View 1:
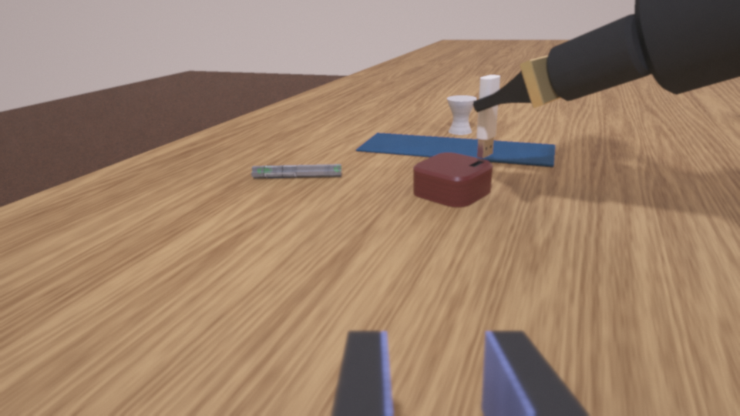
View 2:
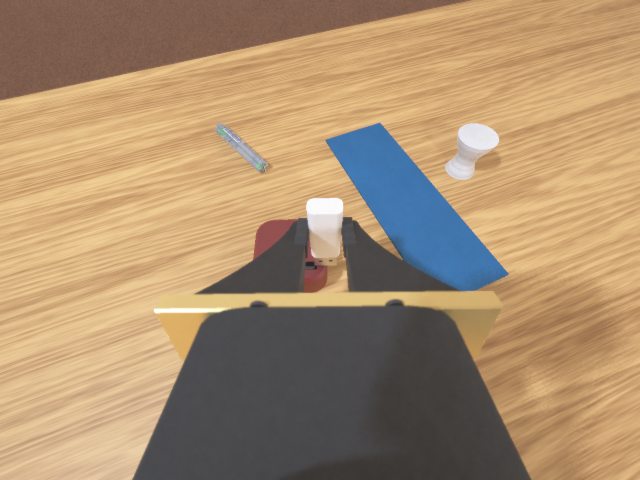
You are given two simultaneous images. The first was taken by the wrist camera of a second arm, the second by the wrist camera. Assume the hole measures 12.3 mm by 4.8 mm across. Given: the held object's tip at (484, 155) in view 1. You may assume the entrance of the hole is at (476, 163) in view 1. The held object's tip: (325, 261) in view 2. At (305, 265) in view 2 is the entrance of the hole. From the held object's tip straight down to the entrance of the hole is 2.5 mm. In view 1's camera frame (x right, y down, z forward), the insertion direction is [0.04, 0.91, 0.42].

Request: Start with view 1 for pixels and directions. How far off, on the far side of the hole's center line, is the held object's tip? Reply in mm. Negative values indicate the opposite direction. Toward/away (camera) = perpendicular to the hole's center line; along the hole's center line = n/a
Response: 9.9
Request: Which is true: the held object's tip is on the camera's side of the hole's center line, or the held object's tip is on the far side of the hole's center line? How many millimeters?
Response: 9.9 mm to the far side
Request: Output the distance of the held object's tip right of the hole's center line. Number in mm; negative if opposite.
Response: 4.7
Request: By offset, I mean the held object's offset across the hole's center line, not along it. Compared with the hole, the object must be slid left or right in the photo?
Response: Left
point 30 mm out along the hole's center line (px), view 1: (479, 116)
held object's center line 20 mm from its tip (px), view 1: (487, 124)
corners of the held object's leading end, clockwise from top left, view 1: (476, 157), (486, 152), (492, 153), (483, 158)
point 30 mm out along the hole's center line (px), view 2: (301, 237)
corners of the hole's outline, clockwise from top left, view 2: (294, 262), (316, 261), (317, 269), (294, 270)
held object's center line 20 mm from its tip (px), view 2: (325, 243)
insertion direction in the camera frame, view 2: [0.02, 0.51, 0.86]
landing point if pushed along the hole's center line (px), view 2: (325, 263)
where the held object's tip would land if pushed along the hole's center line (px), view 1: (484, 159)
